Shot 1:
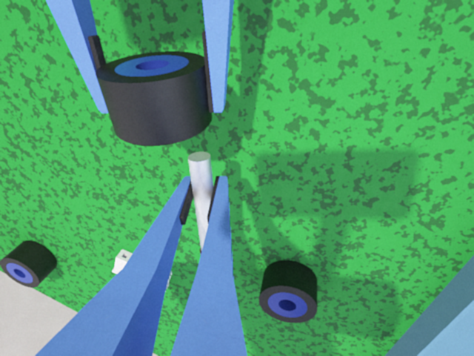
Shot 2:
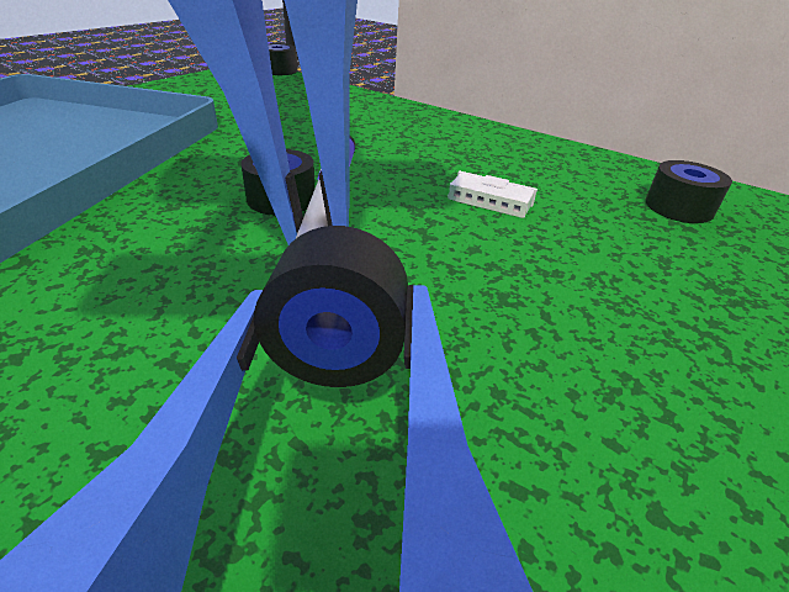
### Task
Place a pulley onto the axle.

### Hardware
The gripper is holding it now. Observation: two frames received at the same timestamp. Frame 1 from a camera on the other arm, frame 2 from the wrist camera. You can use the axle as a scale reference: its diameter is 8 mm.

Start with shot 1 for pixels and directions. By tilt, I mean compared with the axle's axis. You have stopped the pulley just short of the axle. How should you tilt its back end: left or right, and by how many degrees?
Right, 2°
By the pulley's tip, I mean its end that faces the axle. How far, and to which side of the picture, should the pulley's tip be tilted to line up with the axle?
2° to the left
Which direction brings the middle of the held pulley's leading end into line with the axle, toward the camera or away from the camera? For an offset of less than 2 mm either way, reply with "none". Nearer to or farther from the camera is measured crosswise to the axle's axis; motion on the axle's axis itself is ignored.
Toward
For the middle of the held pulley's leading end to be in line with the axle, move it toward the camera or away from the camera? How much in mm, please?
Toward, 5.5 mm
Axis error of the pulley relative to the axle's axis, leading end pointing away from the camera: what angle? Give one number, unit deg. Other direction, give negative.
6
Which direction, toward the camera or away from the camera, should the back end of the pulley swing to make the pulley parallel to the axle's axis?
Away
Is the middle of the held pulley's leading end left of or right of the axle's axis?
Left
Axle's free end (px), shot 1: (199, 156)
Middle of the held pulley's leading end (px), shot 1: (164, 123)
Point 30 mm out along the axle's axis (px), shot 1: (188, 66)
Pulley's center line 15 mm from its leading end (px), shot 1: (155, 79)
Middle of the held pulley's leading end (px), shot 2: (342, 284)
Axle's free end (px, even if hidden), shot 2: (306, 253)
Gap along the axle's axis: 11.7 mm
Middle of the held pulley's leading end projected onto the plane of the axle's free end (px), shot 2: (348, 257)
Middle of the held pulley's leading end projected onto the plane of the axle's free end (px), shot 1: (170, 153)
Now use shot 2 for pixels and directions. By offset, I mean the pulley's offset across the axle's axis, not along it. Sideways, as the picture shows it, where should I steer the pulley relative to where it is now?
Further left
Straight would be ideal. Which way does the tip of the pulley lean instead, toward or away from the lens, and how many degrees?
Away from the lens, 5°
